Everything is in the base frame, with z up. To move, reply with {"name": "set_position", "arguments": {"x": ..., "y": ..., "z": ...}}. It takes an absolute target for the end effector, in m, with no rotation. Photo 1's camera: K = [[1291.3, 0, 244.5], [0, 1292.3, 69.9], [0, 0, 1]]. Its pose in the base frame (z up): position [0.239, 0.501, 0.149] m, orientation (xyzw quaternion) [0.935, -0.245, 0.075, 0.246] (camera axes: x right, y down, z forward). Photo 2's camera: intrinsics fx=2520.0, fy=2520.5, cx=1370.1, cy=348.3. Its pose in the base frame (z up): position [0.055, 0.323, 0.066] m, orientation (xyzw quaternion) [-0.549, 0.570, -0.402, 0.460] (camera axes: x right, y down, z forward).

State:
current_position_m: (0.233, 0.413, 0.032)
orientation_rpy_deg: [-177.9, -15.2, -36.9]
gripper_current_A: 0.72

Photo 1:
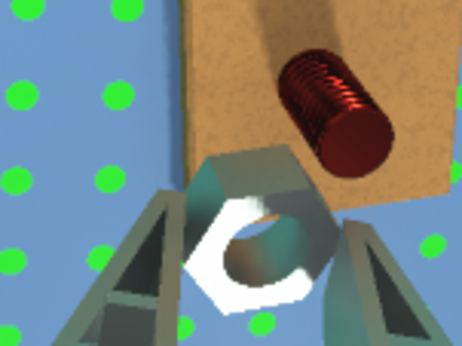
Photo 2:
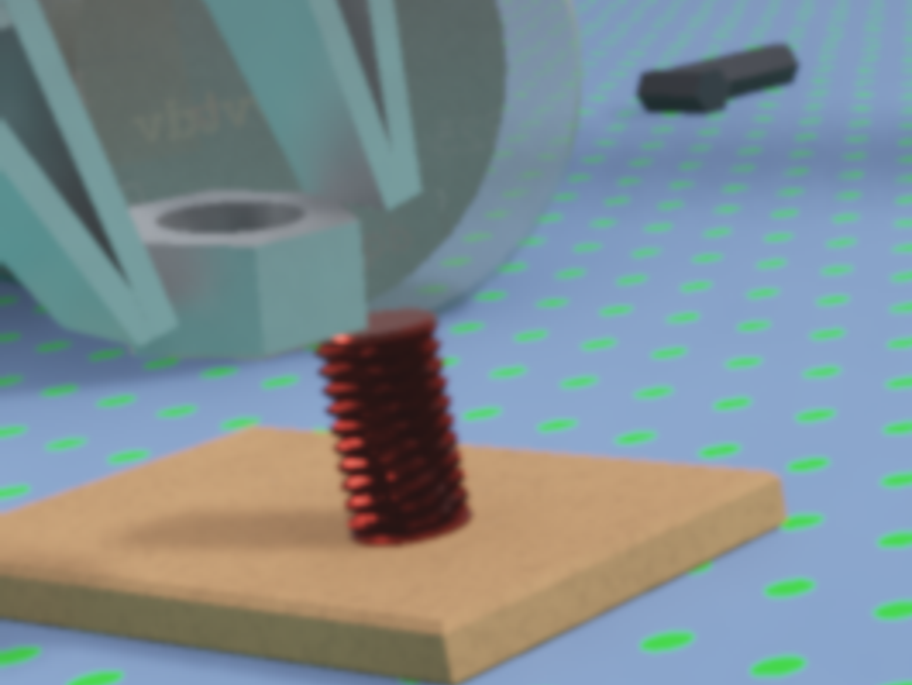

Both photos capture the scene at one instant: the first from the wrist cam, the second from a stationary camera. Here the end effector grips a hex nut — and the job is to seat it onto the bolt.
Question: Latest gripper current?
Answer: 0.72 A
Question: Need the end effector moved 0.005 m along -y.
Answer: {"name": "set_position", "arguments": {"x": 0.233, "y": 0.408, "z": 0.032}}
